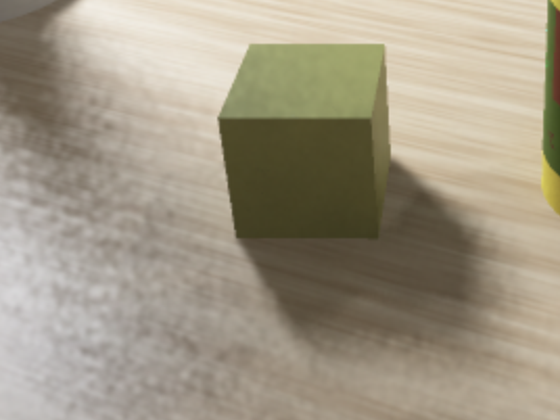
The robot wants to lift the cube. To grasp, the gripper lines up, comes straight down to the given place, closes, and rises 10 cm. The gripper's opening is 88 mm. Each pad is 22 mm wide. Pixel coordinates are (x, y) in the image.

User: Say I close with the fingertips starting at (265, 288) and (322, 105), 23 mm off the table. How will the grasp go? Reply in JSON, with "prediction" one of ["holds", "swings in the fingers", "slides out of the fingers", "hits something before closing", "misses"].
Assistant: {"prediction": "hits something before closing"}
